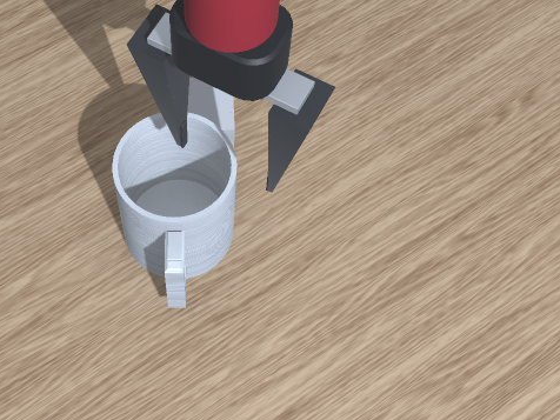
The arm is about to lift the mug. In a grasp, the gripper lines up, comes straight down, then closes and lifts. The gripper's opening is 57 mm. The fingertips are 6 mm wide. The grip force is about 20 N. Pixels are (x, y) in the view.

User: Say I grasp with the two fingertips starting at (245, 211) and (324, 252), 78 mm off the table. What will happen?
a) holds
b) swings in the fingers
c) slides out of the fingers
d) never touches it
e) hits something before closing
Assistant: d
